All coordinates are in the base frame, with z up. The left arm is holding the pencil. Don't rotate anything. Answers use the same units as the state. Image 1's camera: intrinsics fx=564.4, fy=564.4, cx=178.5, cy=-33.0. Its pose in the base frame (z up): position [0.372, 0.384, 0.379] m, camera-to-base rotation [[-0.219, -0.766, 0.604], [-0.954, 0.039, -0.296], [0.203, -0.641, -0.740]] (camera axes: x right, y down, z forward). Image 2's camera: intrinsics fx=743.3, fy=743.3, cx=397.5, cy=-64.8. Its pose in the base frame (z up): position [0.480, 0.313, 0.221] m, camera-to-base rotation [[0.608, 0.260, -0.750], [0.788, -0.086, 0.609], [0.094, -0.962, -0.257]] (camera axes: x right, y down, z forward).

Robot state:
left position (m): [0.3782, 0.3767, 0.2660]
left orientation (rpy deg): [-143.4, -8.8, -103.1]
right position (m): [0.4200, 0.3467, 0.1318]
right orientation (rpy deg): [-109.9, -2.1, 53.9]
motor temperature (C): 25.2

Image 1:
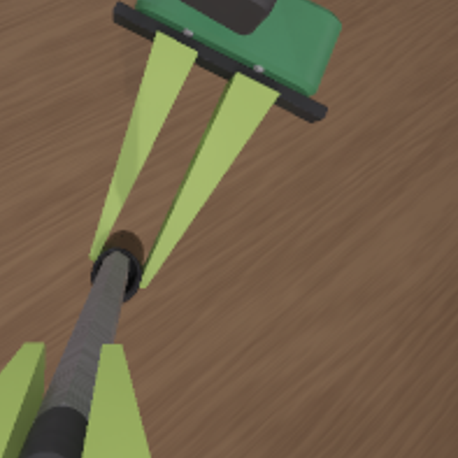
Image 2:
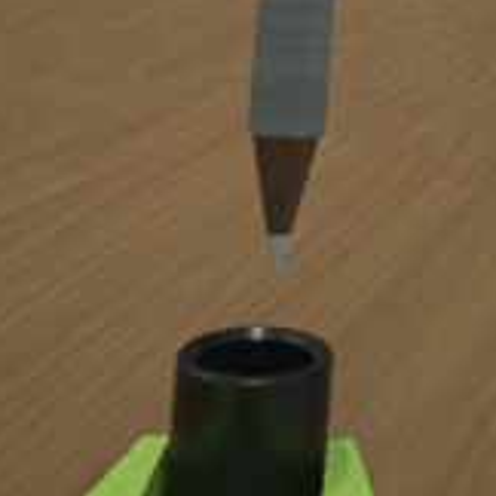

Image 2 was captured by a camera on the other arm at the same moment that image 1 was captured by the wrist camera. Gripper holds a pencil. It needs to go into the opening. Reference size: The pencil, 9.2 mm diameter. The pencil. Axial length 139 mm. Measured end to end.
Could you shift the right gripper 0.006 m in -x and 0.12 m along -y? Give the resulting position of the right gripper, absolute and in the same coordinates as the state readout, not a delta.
[0.4140, 0.2267, 0.1318]
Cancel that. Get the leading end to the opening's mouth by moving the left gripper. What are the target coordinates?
[0.3750, 0.3766, 0.2521]
